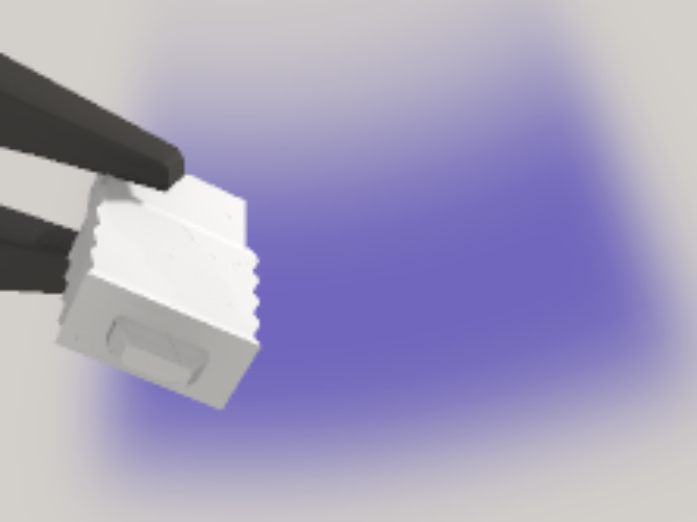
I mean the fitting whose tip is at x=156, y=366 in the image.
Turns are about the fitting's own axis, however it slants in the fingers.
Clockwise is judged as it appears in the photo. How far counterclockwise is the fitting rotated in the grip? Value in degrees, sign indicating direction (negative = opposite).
-25
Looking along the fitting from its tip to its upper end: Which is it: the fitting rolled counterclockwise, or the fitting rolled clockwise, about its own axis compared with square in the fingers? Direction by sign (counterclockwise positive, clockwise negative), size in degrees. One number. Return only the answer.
-25
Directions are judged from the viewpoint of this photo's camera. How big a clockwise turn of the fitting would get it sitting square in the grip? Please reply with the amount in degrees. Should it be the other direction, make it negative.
-25
